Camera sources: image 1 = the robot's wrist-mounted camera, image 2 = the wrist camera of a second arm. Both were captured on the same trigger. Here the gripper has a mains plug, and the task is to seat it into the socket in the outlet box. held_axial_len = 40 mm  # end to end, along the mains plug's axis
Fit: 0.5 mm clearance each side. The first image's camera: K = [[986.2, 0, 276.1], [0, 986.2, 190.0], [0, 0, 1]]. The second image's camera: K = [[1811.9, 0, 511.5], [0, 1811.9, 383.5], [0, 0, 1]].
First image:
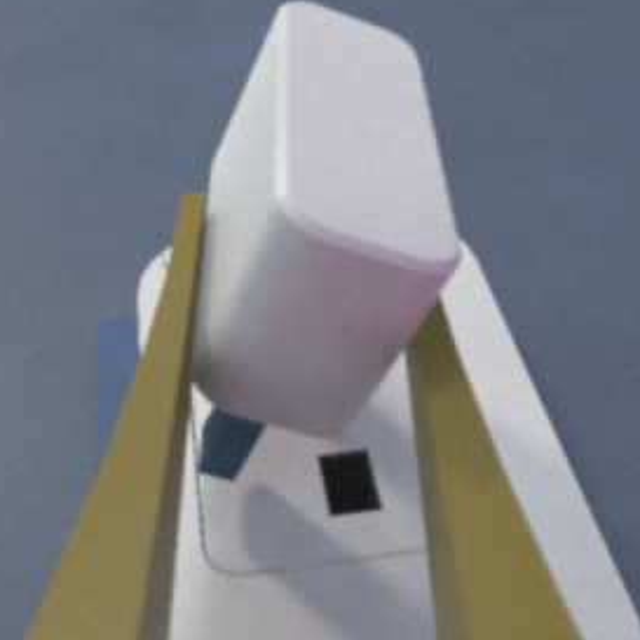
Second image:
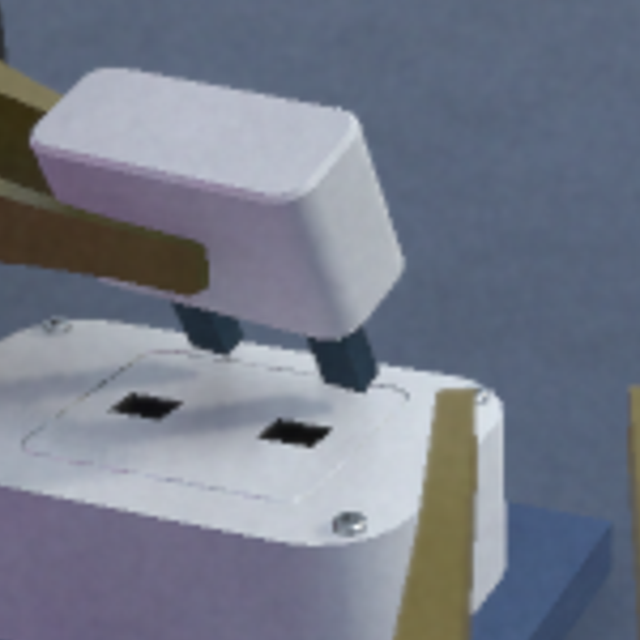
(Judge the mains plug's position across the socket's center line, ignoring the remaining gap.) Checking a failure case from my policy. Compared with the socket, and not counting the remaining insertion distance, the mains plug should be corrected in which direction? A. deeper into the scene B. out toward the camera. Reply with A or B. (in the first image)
B
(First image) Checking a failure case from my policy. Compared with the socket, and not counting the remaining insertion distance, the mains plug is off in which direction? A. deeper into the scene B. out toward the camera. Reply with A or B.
A
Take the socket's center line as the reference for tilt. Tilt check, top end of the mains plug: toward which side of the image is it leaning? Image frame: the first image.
Right
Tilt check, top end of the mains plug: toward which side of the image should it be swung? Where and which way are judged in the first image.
Left
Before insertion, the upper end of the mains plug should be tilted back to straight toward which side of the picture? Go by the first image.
Left
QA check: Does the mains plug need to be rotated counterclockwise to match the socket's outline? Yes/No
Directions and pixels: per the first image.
Yes
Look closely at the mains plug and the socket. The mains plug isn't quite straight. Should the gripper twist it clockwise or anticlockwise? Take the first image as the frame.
anticlockwise
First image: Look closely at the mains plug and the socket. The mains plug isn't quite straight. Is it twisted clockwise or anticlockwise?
clockwise
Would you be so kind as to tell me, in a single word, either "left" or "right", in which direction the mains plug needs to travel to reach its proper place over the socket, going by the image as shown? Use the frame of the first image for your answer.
right
